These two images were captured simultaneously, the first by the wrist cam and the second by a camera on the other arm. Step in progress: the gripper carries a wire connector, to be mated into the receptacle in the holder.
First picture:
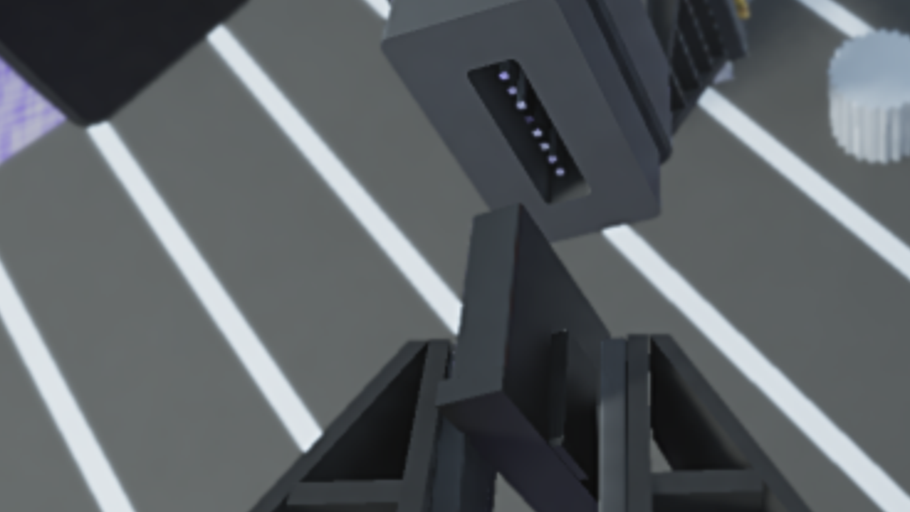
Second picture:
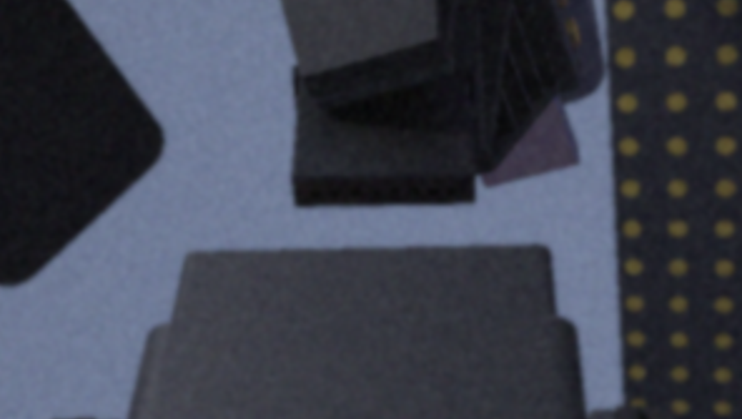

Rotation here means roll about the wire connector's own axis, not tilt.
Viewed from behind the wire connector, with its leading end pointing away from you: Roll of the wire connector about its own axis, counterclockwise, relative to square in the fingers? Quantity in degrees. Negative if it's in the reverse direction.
20

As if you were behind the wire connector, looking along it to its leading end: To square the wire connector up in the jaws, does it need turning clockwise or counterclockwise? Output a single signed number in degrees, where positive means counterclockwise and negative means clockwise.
-20

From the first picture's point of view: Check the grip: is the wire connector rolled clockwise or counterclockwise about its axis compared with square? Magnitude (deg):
20 degrees counterclockwise

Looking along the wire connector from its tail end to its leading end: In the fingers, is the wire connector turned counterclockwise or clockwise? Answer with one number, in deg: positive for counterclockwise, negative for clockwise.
20
